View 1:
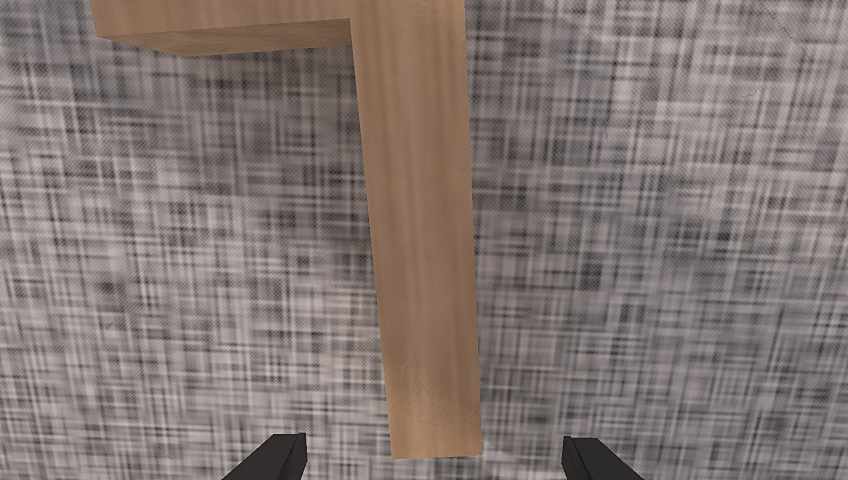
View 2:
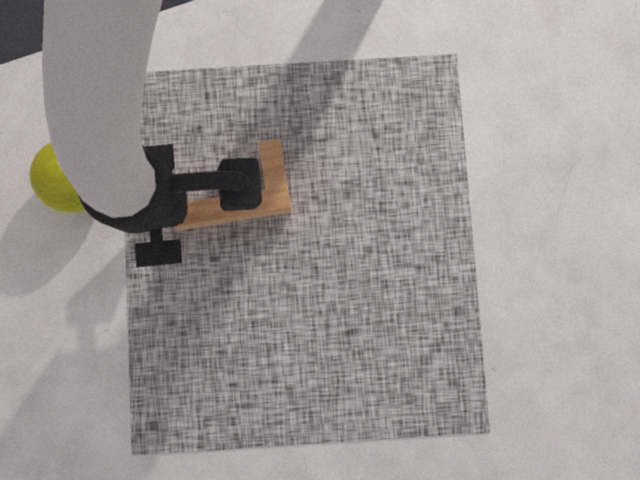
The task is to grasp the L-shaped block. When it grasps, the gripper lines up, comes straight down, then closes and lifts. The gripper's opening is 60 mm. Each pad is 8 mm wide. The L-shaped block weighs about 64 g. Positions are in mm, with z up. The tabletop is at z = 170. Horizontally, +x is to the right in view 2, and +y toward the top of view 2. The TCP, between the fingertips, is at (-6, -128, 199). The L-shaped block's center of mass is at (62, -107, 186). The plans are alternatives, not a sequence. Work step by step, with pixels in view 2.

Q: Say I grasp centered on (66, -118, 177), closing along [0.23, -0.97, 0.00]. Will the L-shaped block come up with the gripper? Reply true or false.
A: Open fingertips: (242, 179) and (255, 237)
Their height above the table: 7 mm
Way in: clear.
The fingers overlap it by 24 mm from their tips.
Width at the pads: 20 mm
Once gripped, the pads press on it head-on.
Weight: about 64 g
Center of mass: (243, 196), 10 mm horizontally from the middle of where it's gripped
The pads can hold that.
Answer: true

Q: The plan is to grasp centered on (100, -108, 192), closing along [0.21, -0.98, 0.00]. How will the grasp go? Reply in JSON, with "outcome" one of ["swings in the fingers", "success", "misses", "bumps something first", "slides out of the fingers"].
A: Open fingertips: (275, 167) and (288, 226)
Their height above the table: 22 mm
Way in: a finger hits the L-shaped block at (278, 164).
Answer: {"outcome": "bumps something first"}

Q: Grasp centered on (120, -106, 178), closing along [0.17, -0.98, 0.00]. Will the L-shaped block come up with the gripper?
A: Open fingertips: (297, 167) and (308, 226)
Their height above the table: 8 mm
Way in: clear.
Between the pads: nothing. They close 9 mm to the side of it.
Answer: No.

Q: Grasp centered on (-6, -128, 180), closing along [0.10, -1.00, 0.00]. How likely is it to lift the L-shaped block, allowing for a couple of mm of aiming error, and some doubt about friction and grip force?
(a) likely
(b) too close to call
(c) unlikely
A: Open fingertips: (173, 188) and (178, 248)
Their height above the table: 10 mm
Way in: clear.
The fingers overlap it by 21 mm from their tips.
Width at the pads: 20 mm
Once gripped, the pads press on it head-on.
Weight: about 64 g
Center of mass: (243, 196), 71 mm horizontally from the middle of where it's gripped
The pads can hold that.
Answer: a

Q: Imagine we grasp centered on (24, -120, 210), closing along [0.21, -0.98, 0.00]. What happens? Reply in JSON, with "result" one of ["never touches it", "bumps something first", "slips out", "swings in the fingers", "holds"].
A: Open fingertips: (194, 174) and (206, 236)
Their height above the table: 40 mm
Way in: clear.
Between the pads: nothing. They close 8 mm short of it.
Answer: {"result": "never touches it"}
